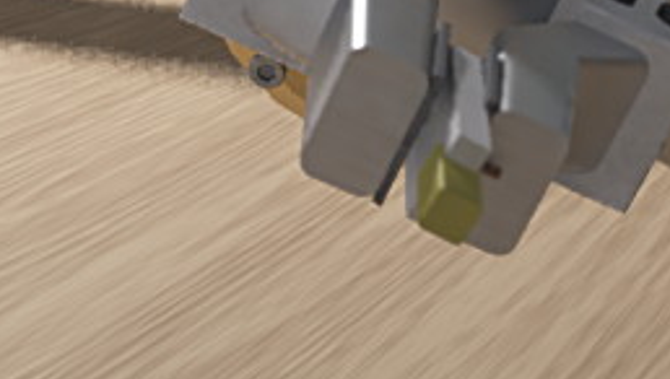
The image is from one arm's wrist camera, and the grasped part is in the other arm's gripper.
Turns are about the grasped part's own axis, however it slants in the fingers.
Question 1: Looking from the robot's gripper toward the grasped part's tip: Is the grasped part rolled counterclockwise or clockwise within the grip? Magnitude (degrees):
6° counterclockwise
